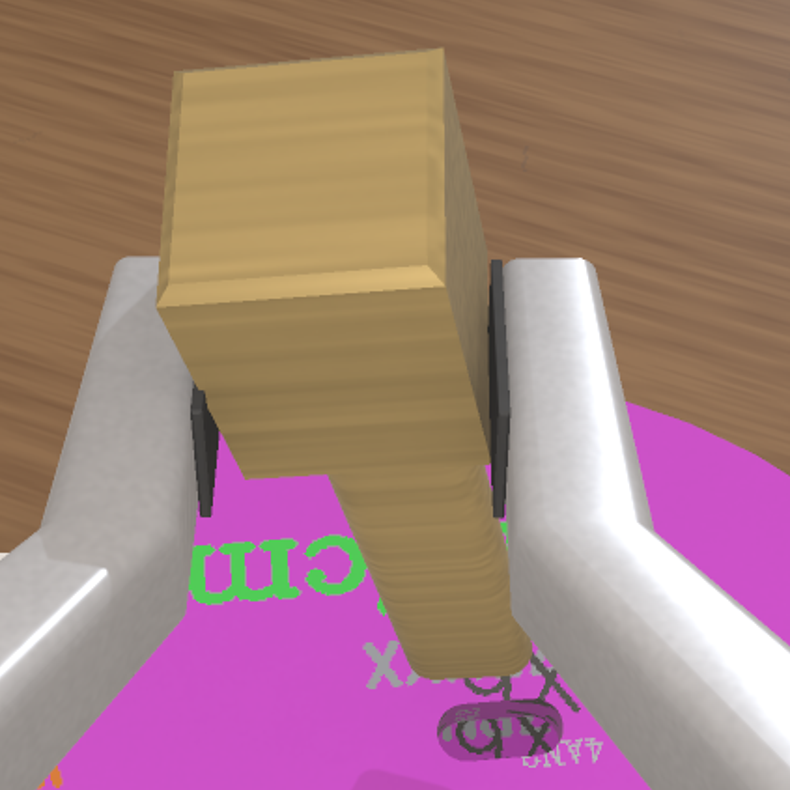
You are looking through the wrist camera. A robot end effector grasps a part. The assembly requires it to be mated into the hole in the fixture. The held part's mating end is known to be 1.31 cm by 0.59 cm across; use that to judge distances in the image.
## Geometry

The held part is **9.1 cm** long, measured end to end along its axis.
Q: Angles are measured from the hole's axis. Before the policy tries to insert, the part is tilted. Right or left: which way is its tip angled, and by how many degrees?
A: Right, 9 degrees
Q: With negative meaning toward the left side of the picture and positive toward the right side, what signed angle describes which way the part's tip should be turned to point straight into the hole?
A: -9°
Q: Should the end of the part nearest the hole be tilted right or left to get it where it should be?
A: left
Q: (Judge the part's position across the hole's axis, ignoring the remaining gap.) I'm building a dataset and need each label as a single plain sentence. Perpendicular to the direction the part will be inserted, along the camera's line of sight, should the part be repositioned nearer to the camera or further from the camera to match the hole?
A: It should be repositioned nearer to the camera.
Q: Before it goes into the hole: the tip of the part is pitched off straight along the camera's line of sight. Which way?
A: Away from the lens
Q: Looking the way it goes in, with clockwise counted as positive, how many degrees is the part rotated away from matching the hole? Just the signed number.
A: +5
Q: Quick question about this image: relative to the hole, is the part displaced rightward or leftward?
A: It's displaced leftward.
